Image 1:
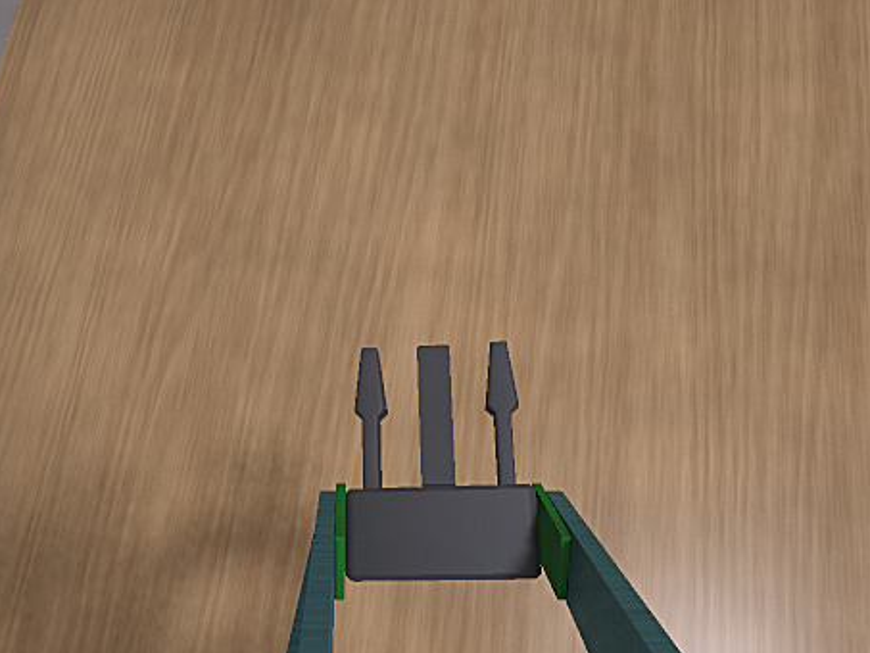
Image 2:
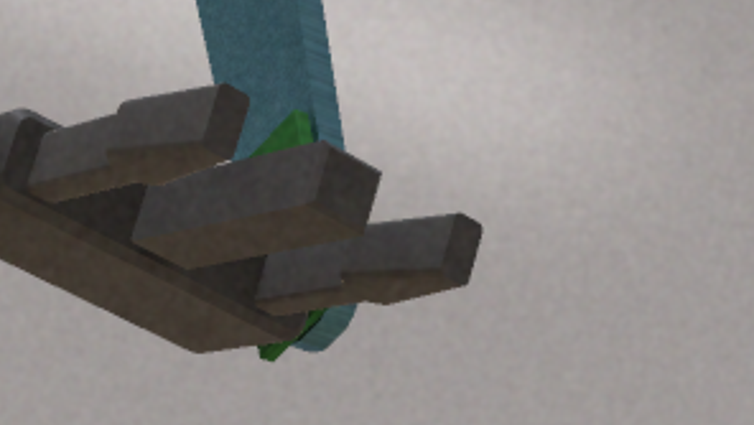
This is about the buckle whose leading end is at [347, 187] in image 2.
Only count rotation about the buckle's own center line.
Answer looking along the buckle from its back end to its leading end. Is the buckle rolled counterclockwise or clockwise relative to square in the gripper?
Counterclockwise
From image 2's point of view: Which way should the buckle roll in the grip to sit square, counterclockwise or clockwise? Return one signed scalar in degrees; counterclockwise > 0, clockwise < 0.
8
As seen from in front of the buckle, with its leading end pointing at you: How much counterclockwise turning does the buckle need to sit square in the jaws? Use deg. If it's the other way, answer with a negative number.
8
